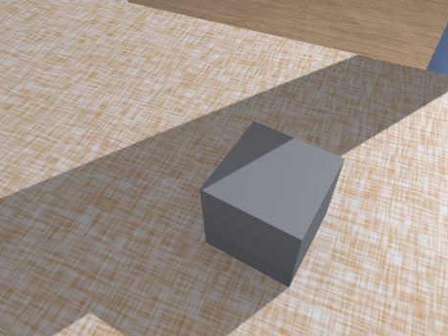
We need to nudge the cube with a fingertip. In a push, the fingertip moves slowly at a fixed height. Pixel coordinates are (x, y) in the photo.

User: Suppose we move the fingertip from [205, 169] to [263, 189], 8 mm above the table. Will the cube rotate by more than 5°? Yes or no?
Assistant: Yes

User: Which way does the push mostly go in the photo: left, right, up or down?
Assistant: right
